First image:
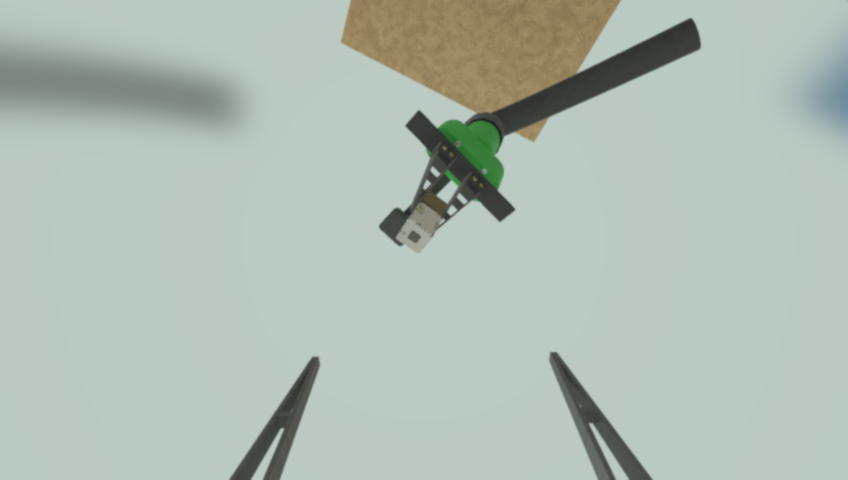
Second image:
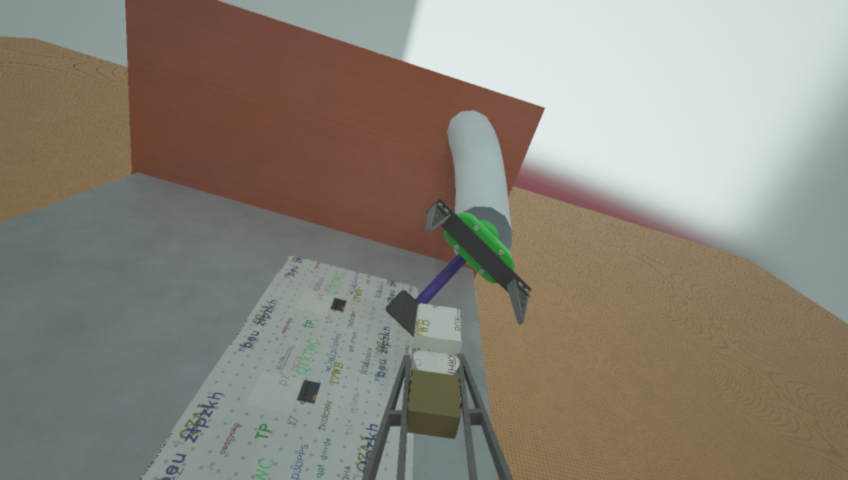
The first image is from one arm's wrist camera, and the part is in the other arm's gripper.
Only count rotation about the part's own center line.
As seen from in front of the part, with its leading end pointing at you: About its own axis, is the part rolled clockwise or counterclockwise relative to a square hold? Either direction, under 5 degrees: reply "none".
Counterclockwise

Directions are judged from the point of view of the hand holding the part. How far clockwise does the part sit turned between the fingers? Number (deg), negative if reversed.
9

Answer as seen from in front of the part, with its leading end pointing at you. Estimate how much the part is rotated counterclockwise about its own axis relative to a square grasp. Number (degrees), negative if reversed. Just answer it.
9

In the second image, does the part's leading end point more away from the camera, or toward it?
Away

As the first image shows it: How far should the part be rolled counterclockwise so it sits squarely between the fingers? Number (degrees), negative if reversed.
-9
